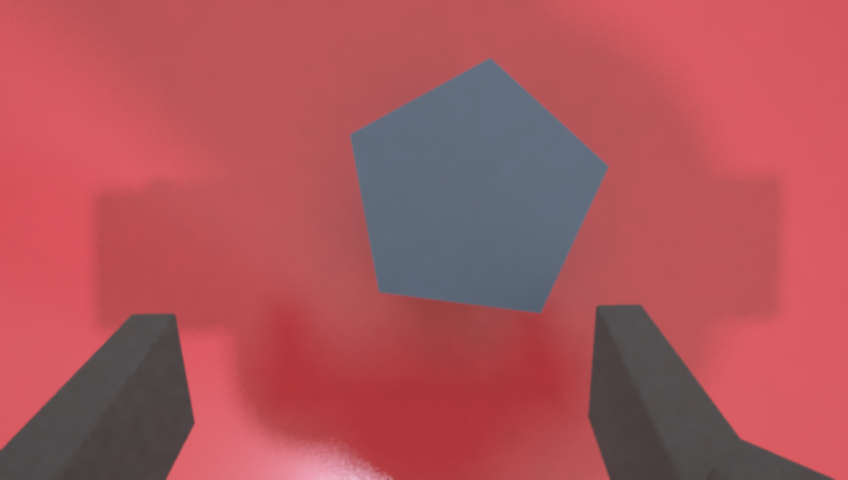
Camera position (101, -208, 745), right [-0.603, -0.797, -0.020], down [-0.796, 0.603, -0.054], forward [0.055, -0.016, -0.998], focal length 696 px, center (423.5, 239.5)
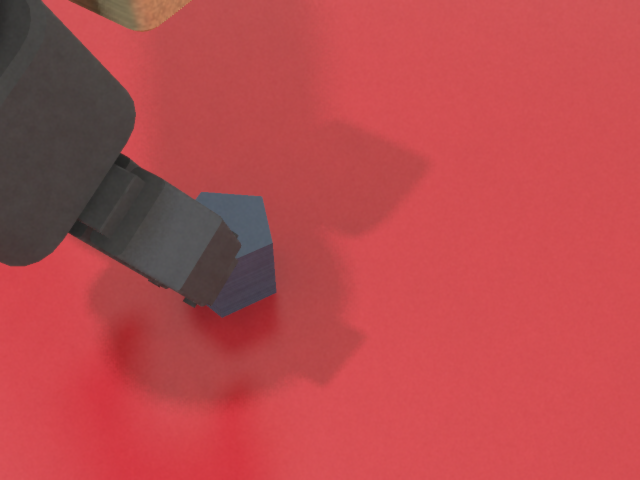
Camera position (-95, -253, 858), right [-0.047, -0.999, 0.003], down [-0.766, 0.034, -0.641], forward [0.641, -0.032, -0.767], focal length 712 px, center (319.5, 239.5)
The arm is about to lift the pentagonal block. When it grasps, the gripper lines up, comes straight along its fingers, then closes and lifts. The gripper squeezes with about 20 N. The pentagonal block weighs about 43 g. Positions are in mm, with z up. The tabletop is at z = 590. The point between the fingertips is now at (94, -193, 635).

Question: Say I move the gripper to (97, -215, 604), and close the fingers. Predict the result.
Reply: It's held firmly, and lifts cleanly.

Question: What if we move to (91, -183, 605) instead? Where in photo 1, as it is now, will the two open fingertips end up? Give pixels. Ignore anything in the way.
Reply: (208, 395) and (527, 390)

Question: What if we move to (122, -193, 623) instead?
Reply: (119, 236) and (480, 229)
